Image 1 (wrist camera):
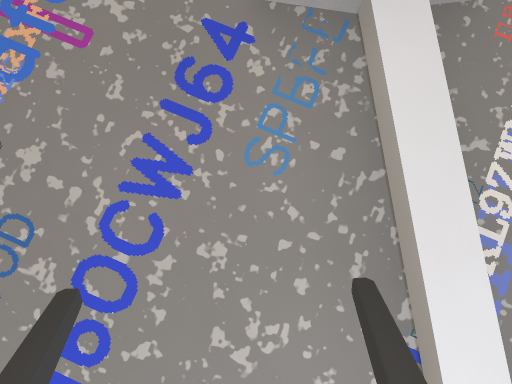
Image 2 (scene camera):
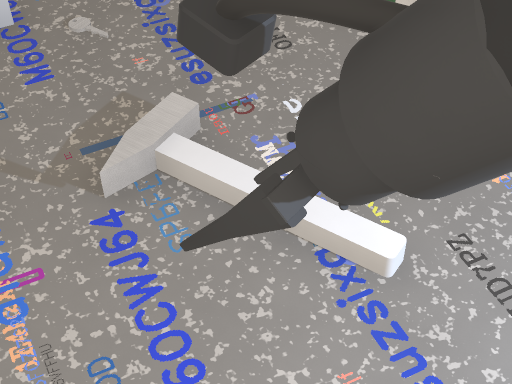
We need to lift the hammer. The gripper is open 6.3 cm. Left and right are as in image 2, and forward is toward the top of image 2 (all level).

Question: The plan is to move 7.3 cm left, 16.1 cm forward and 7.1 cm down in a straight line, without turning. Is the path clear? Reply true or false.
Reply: false
